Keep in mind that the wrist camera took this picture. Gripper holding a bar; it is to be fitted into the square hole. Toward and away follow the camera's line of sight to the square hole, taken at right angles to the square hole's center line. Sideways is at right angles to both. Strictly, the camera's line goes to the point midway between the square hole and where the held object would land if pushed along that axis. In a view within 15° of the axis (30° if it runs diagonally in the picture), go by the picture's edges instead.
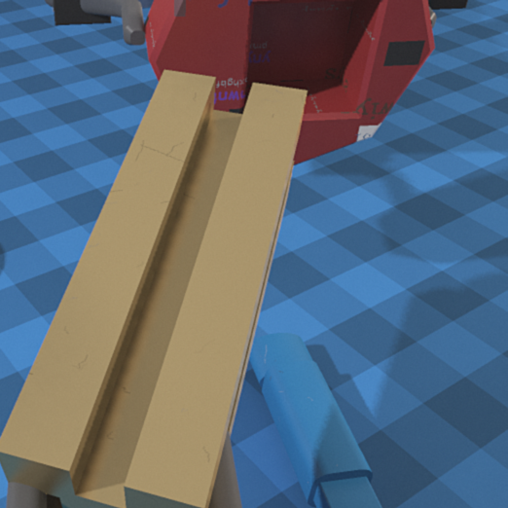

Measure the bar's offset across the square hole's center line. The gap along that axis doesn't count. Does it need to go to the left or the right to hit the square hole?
right
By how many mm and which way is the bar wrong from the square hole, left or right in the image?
22.9 mm left
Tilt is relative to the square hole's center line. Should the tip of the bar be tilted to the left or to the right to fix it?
The tip should be tilted to the left.
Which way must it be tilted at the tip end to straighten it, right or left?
left
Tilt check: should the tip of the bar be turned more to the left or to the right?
left
